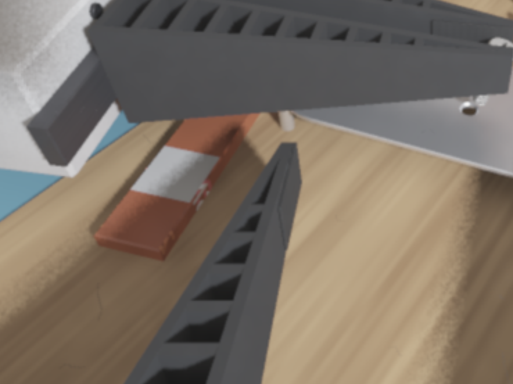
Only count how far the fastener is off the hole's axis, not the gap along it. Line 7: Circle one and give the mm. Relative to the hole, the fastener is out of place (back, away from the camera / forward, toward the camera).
Forward, toward the camera, 1.4 mm
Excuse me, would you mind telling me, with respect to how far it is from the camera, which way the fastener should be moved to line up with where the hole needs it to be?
Farther from the camera
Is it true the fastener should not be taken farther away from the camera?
No
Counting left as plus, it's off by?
-2.9 mm
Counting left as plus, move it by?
2.9 mm
